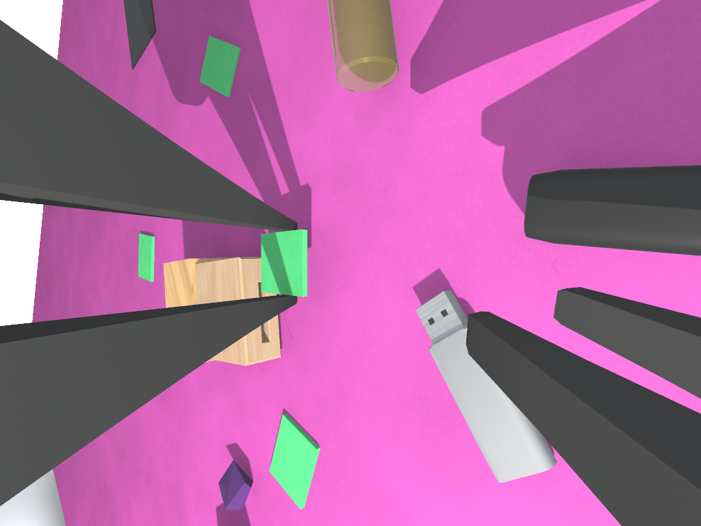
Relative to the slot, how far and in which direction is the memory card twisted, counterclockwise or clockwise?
It's twisted 2° clockwise.

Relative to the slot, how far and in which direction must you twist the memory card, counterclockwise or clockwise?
Twist it 2° counterclockwise.

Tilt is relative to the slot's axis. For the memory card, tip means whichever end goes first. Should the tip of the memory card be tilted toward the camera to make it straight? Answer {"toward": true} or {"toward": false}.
{"toward": true}

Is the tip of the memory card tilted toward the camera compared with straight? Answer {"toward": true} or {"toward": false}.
{"toward": false}

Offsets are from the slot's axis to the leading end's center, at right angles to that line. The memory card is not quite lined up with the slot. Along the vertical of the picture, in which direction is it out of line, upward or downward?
Upward

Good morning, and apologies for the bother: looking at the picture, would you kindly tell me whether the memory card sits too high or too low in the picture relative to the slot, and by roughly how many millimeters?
Too high, by 21 mm

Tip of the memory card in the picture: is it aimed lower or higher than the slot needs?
higher

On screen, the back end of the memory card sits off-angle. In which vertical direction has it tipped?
Down

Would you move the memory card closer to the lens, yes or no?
No

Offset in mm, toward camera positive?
3 mm

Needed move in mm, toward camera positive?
-3 mm
